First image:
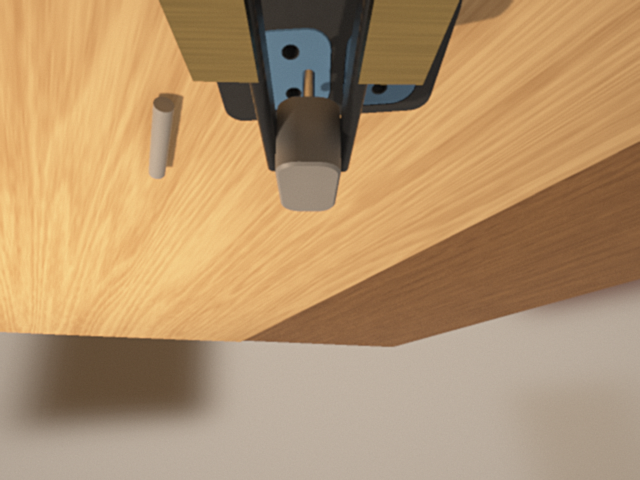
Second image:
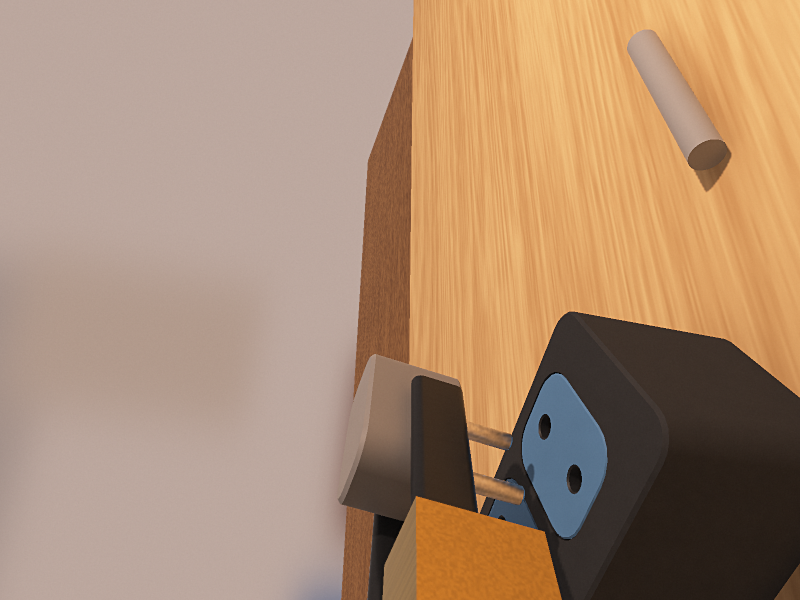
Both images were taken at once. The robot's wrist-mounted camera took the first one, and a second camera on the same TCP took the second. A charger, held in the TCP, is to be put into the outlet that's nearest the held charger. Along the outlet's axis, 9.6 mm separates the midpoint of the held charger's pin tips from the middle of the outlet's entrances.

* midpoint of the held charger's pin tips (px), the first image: x=308, y=90
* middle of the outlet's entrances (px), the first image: x=292, y=74
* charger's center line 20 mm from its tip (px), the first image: x=308, y=139
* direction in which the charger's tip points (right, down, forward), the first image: [0.00, -0.97, 0.25]
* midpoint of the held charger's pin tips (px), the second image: x=515, y=467
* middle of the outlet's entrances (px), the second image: x=558, y=451
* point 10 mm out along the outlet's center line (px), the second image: x=520, y=447
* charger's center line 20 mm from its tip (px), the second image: x=436, y=444
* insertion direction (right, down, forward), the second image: [0.95, 0.16, 0.25]
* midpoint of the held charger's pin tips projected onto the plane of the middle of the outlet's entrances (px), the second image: x=551, y=471
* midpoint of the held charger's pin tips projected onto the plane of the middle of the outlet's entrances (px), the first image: x=306, y=71

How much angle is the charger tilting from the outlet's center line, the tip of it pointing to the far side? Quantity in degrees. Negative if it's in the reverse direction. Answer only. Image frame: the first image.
-9

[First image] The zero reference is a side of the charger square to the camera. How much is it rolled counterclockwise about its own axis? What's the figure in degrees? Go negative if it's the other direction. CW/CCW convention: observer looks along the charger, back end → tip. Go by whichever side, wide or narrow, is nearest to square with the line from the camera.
0

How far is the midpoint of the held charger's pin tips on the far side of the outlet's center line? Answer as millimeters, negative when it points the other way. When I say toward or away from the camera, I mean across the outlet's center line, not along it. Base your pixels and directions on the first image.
-0.7

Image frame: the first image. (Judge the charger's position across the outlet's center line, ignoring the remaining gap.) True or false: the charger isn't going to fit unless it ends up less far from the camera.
False

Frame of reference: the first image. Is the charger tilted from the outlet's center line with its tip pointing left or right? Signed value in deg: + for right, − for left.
5

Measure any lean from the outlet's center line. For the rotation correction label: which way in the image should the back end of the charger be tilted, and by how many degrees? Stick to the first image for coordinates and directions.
Right, 5°
